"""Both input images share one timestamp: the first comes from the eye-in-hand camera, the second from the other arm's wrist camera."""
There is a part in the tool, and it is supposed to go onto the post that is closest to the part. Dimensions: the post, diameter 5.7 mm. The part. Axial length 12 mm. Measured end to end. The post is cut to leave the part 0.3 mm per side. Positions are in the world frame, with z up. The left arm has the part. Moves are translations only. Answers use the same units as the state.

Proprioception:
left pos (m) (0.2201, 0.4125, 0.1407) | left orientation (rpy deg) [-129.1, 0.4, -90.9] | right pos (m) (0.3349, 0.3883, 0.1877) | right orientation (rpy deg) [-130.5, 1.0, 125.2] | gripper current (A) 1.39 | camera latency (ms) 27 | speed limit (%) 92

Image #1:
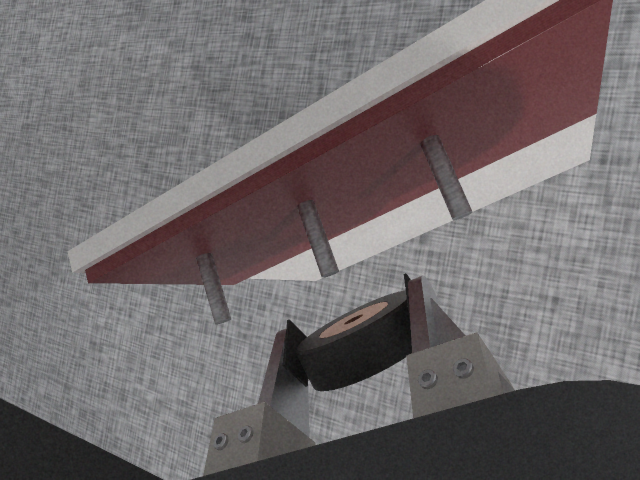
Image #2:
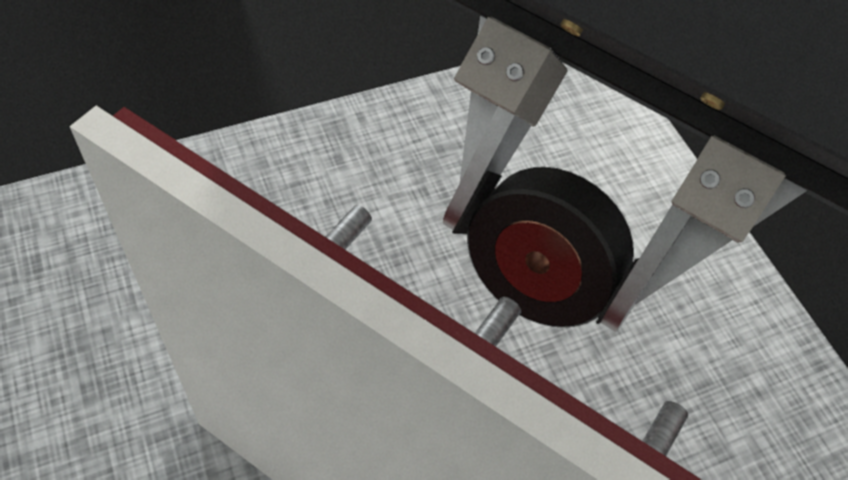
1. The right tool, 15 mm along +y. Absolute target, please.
(0.3349, 0.4033, 0.1877)

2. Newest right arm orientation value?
[-130.5, 1.0, 125.2]
